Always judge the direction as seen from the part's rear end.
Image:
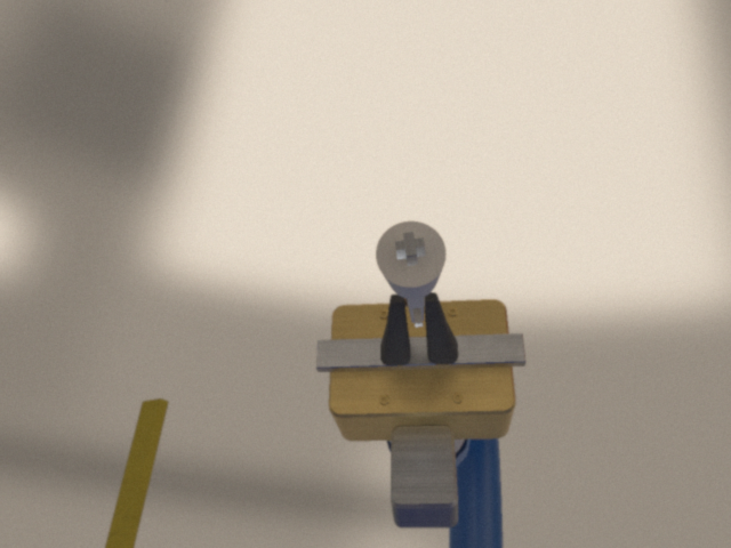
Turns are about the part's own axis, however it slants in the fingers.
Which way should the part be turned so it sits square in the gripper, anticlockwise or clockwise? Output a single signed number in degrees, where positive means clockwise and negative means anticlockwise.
-6.2
